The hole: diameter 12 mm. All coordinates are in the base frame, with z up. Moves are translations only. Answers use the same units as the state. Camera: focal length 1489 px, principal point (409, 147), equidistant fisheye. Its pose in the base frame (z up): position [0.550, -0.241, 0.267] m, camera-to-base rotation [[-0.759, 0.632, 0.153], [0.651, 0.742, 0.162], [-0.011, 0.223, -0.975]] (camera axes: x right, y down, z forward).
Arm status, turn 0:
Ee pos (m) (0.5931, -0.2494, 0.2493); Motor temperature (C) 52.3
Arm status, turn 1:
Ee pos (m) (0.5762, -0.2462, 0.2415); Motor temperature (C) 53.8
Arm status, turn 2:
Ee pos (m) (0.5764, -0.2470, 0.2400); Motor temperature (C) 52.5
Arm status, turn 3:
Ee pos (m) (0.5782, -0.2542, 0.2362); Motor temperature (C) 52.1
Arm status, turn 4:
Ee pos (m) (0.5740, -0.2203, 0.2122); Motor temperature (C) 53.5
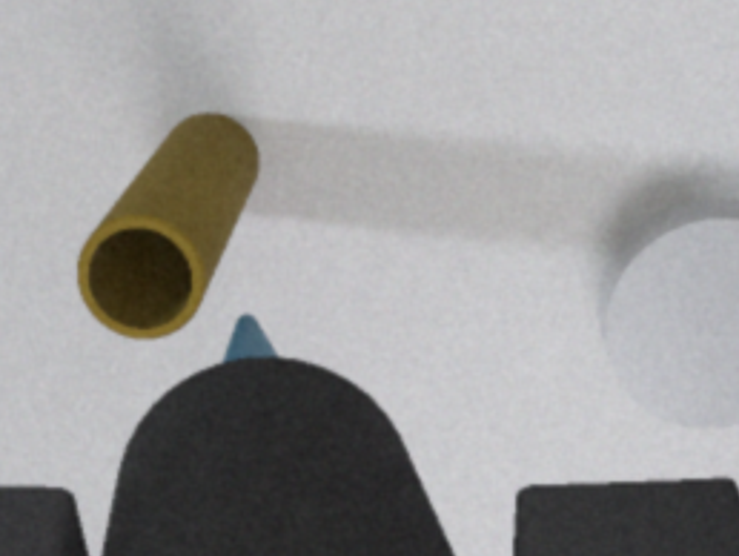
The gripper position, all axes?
(0.5740, -0.2203, 0.2122)
